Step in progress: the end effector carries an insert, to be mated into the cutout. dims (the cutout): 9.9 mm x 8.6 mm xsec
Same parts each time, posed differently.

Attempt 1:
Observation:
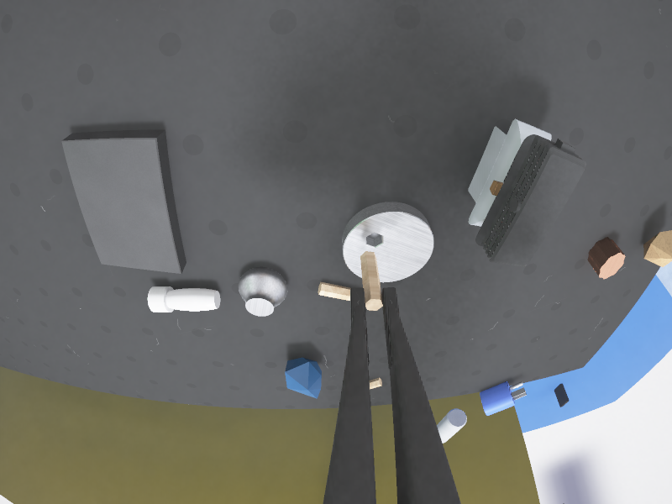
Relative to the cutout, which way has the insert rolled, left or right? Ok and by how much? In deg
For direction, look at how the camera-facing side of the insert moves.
15 degrees left
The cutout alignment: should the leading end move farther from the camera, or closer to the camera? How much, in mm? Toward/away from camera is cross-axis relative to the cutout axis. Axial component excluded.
0.8 mm closer
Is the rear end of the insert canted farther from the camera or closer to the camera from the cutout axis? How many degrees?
2 degrees closer
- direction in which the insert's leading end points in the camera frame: [0.00, -0.63, 0.78]

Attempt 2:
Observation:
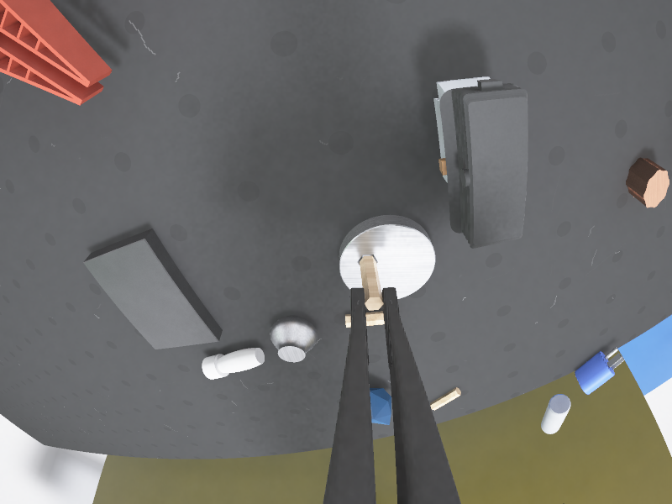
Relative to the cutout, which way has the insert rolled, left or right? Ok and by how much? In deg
0 degrees
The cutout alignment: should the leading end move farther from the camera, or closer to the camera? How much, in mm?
0.4 mm farther
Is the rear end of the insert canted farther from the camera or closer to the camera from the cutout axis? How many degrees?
4 degrees closer
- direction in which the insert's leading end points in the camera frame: [-0.01, -0.54, 0.84]

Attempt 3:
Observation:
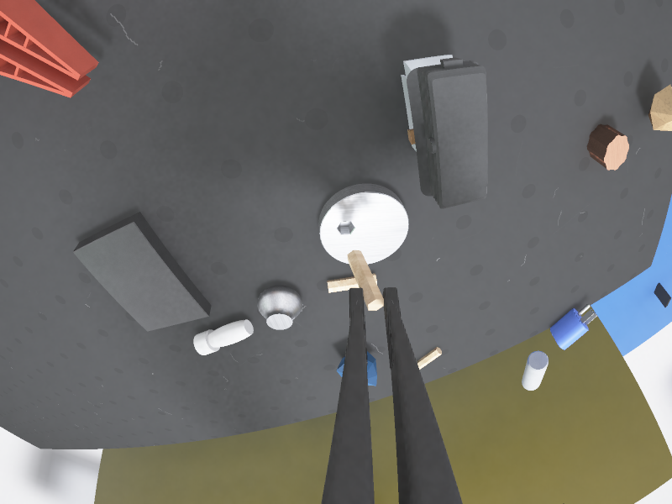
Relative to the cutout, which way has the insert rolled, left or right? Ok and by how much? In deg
22 degrees right
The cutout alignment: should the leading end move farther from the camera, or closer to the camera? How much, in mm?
0.7 mm closer
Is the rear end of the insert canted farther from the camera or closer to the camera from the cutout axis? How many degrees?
4 degrees farther
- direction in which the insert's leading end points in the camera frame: [-0.26, -0.66, 0.71]

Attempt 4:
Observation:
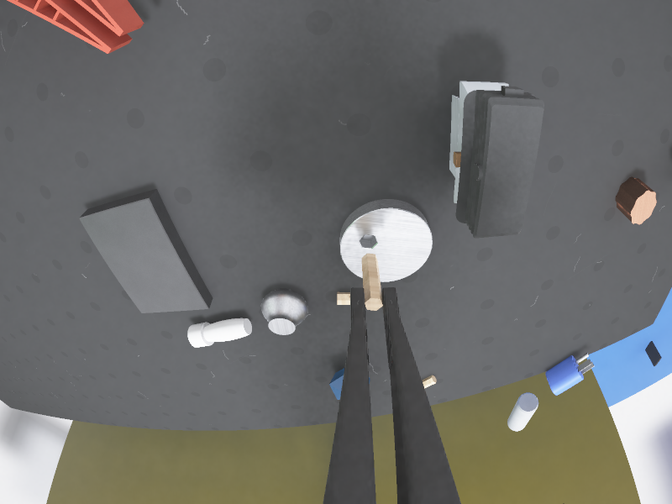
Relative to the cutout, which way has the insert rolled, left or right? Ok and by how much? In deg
2 degrees right
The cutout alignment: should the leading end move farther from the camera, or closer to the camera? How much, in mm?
2.2 mm closer
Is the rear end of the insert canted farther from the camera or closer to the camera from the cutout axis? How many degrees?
3 degrees closer
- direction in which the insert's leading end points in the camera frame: [0.02, -0.59, 0.81]

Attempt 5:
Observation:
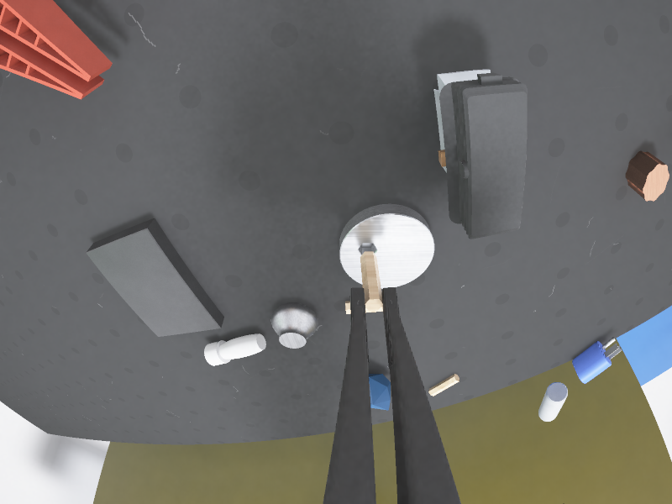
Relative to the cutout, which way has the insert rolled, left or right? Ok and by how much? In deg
0 degrees
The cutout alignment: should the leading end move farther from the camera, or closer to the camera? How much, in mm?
0.0 mm
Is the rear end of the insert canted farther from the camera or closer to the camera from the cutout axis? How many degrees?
0 degrees
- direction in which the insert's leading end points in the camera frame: [0.00, -0.63, 0.78]
